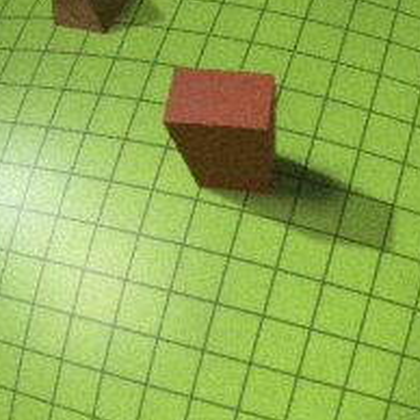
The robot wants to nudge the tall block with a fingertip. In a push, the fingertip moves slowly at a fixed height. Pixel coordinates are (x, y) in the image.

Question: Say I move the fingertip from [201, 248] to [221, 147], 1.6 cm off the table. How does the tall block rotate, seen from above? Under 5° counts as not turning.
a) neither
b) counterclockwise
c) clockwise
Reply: c
